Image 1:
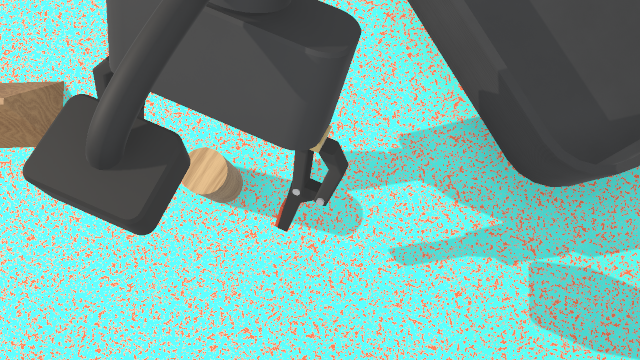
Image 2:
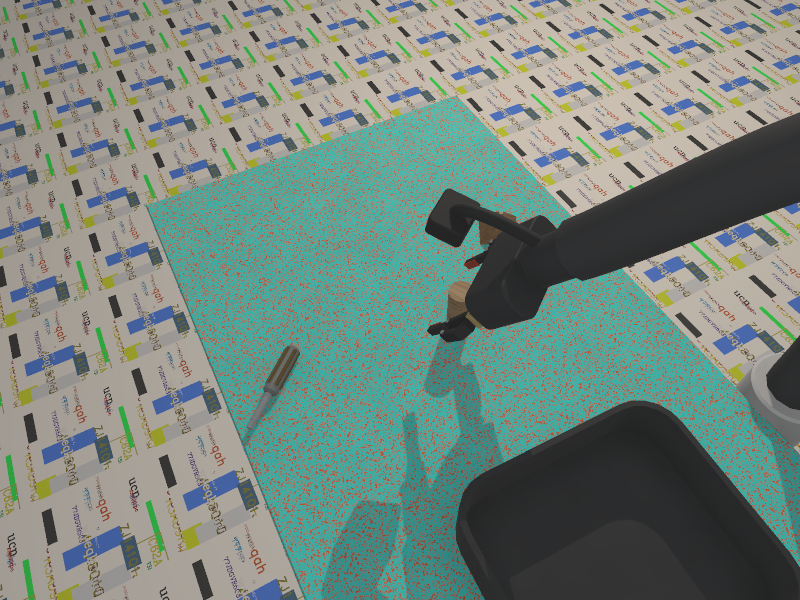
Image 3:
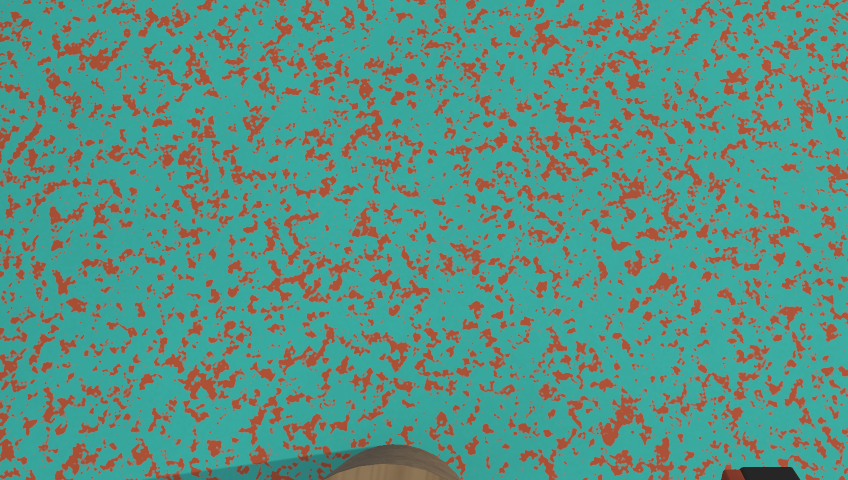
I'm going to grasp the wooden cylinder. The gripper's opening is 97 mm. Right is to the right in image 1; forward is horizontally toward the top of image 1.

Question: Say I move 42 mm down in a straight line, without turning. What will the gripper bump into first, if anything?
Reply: Nothing
